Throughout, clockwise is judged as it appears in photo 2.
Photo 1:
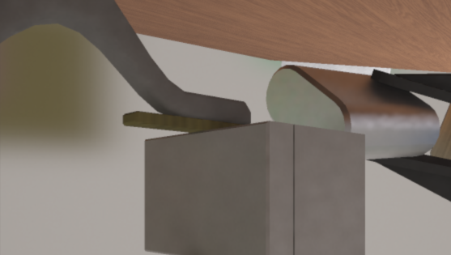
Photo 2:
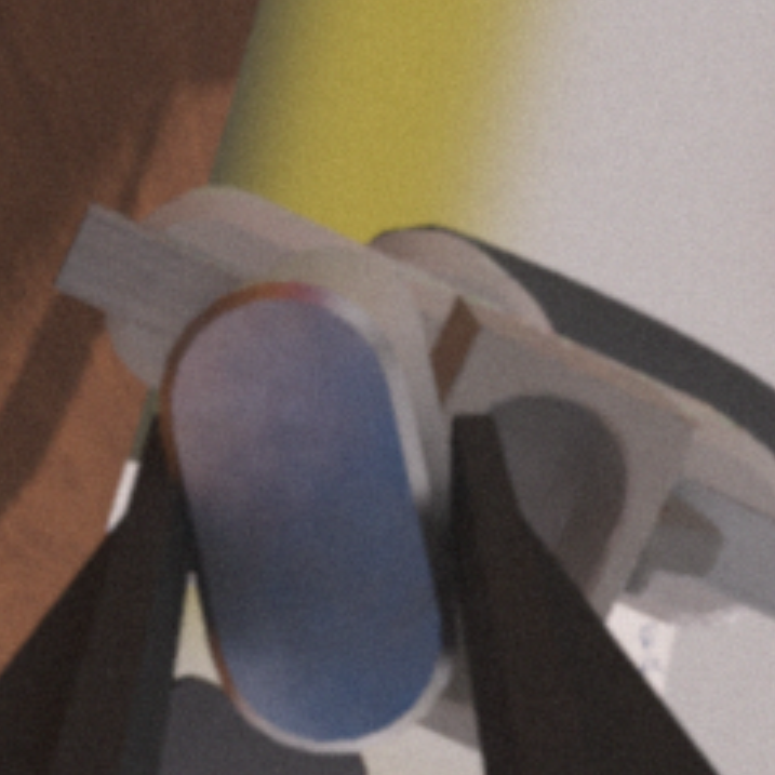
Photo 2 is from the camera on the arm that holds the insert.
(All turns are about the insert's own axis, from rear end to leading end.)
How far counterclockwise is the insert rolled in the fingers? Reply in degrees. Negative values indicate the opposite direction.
+13
